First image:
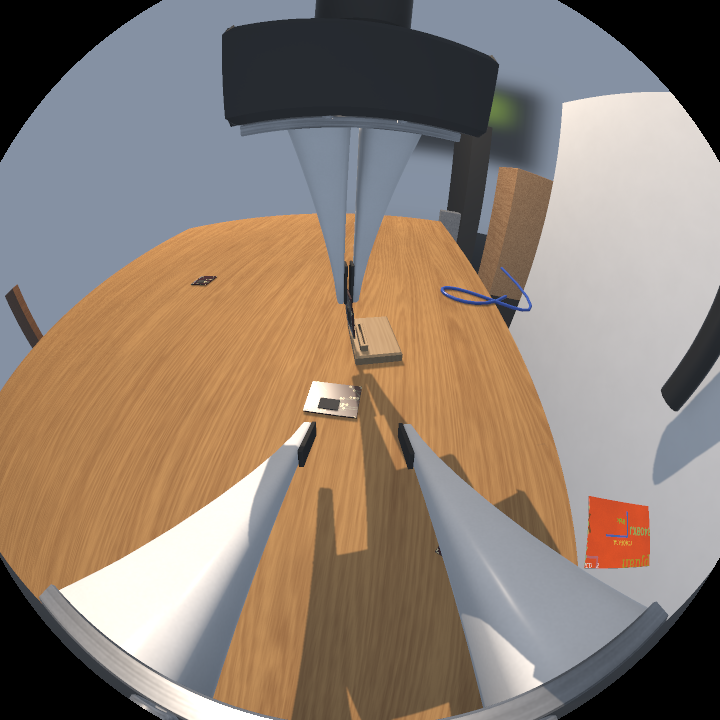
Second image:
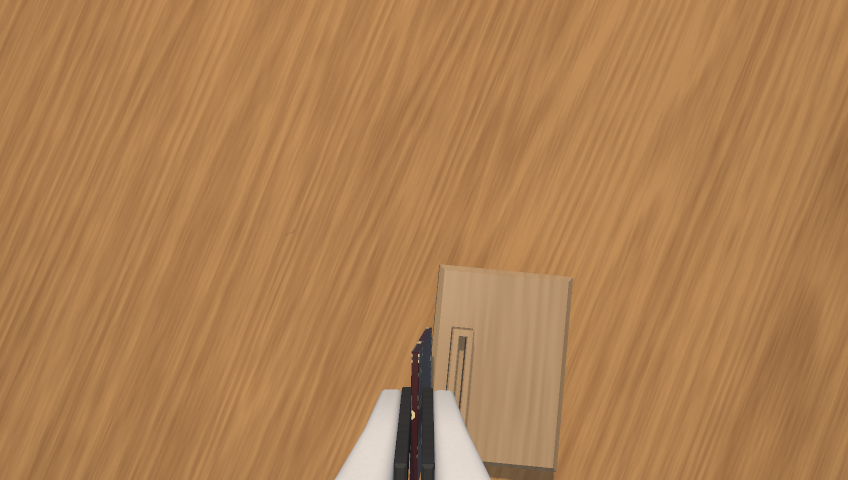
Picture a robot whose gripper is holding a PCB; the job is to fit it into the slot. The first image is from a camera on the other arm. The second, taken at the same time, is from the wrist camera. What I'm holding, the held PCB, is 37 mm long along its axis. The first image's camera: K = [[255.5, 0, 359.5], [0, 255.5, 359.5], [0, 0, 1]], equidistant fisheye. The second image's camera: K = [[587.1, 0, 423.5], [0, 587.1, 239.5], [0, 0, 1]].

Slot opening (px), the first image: [361, 333]
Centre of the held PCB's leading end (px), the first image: [350, 328]
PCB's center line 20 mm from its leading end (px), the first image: [348, 308]
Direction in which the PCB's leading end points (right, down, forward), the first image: [0.06, 0.70, 0.72]
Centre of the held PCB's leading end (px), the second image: [428, 379]
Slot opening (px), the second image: [458, 388]
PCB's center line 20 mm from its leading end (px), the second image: [421, 397]
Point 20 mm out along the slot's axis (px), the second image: [463, 405]
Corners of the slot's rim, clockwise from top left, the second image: [459, 336], [466, 337], [457, 440], [449, 439]
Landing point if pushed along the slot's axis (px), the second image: [428, 376]
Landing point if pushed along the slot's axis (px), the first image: [351, 332]
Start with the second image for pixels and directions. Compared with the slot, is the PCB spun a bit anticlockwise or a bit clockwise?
anticlockwise
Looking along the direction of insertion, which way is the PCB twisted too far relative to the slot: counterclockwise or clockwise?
counterclockwise
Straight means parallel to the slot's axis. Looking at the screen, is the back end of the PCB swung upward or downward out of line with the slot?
downward
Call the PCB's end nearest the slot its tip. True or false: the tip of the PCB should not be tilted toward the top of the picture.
True
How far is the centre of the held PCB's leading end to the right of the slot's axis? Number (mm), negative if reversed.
-8.3
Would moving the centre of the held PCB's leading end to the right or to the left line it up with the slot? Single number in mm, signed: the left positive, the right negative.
-8.3
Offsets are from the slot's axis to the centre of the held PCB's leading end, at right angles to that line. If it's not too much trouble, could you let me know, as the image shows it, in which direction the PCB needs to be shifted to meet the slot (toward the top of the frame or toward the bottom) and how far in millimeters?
Toward the bottom of the frame, 3.3 mm
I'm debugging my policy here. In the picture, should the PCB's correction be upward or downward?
Downward
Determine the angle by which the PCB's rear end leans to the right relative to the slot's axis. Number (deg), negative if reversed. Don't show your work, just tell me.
-5
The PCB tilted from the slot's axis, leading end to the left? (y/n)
No
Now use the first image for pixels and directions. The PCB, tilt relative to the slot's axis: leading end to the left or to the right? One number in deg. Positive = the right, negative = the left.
4
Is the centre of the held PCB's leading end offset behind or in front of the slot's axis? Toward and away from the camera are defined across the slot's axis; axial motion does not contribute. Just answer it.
Behind
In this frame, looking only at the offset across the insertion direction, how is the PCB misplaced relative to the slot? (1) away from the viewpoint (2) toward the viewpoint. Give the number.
1
